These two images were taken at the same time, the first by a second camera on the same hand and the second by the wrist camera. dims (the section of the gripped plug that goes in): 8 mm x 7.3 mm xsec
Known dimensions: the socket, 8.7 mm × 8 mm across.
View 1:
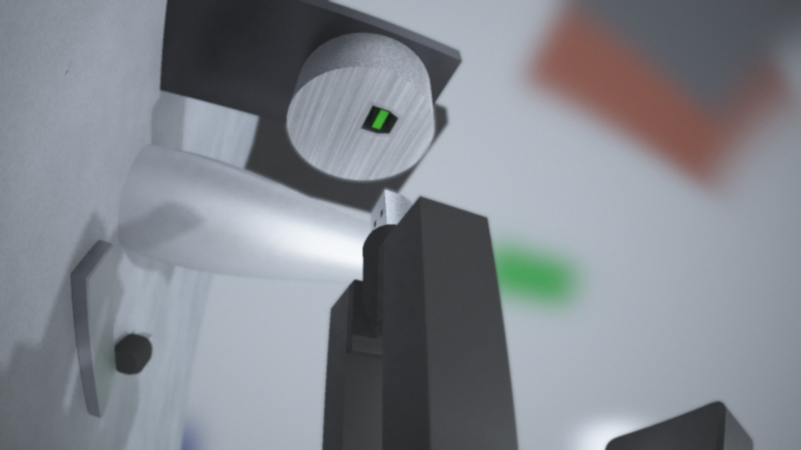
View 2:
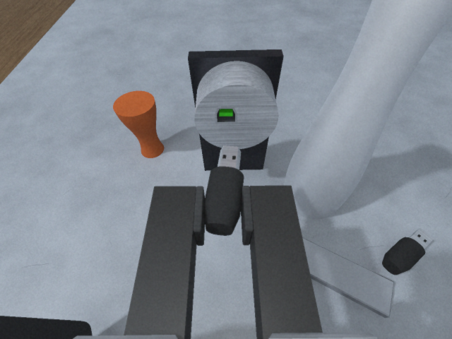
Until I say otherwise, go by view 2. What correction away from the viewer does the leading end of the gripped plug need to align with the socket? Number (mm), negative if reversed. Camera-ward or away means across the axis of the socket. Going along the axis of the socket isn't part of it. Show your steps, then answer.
View 2: leading end at [230, 152], socket at [225, 115]
View 1: leading end at [392, 205], socket at [380, 121]
Let g be the gap along the axis, d the offset away from view 2's camera, and s the offset to the right in view 2
s ≈ 1.7 mm
In view 2 it looks 14.0 mm out along the axis: 0.65 g + 0.76 d - 0.01 s = 14.0
In view 1 it looks 19.1 mm out along the axis: 0.63 g - 0.27 d + 0.73 s = 19.1
Solving: g = 26.5 mm, d = -4.2 mm
Answer: +4.2

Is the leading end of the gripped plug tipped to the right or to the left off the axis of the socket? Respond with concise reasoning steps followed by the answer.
Leading end at [230, 152]
30 mm back along its center line: [220, 223]
If it were straight, that would be at [233, 223]
The difference has a component of 13.0 px to the left
At about 3.16 px/mm, that's 13.0 / 3.16 = 4.1 mm
Its back end leans asin(4.1 / 30) = 8° that way, so its leading end points to the right
Answer: right

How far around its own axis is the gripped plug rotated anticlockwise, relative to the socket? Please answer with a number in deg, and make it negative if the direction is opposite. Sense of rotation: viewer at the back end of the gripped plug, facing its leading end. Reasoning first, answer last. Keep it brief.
Across its leading end, its midline runs from [220, 150] to [240, 153]
Matched to the socket, that would run from [220, 151] to [240, 152]
So it's rolled about 1° clockwise
Answer: -1

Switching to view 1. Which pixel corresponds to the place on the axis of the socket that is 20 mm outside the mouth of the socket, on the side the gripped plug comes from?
[378, 174]

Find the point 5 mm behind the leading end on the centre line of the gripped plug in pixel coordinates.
[393, 220]

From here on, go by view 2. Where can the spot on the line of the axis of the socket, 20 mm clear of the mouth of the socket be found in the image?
[226, 146]

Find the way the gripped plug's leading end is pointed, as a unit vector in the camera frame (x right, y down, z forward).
[0.13, -0.80, 0.59]

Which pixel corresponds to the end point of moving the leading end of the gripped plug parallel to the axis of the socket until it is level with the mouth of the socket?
[229, 108]

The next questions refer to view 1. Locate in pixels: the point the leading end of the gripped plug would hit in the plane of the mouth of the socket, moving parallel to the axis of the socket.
[392, 130]
